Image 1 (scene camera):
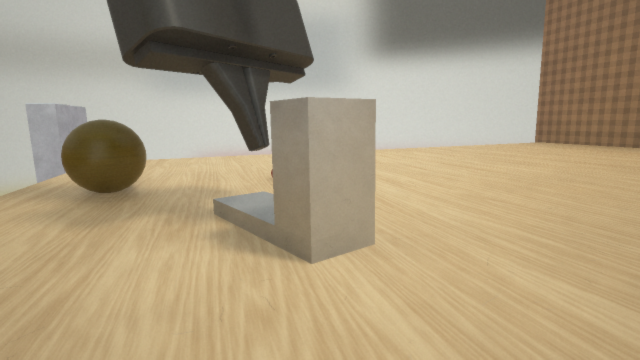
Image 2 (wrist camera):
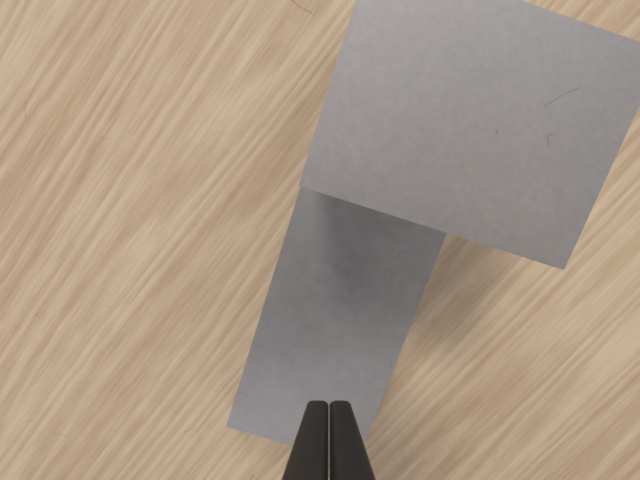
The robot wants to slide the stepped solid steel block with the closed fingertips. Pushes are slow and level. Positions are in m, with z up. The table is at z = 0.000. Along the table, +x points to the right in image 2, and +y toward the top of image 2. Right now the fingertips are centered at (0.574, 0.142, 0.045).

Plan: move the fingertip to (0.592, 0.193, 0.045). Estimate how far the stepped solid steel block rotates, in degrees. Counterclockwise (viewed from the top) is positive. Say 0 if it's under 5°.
0

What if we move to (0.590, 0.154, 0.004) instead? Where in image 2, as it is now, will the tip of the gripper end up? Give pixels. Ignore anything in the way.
(386, 293)

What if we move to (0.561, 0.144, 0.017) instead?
(282, 347)

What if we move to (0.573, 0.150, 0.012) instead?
(327, 319)

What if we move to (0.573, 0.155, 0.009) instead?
(328, 299)

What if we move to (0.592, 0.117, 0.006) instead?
(391, 416)
